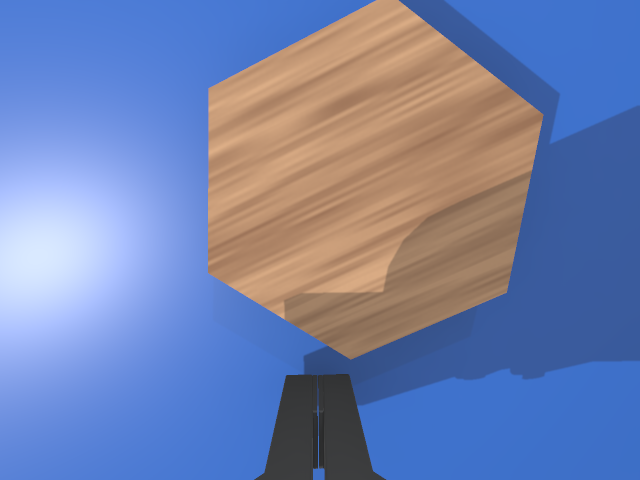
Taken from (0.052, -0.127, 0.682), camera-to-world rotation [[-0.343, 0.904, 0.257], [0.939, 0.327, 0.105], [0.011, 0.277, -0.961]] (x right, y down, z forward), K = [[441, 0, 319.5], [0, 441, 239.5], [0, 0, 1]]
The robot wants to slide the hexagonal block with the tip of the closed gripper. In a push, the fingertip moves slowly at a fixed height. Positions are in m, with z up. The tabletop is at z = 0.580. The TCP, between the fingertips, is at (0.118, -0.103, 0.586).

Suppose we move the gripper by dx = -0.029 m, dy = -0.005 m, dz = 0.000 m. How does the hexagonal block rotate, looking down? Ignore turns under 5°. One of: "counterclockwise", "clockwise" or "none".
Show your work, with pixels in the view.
The push goes from (317, 401) to (341, 296).
In the view, it goes mostly up.
The center of mass is at (364, 192).
The push's line passes through the center of mass.
Pushing up, through the center of mass, slides it with almost no turn.
Answer: none
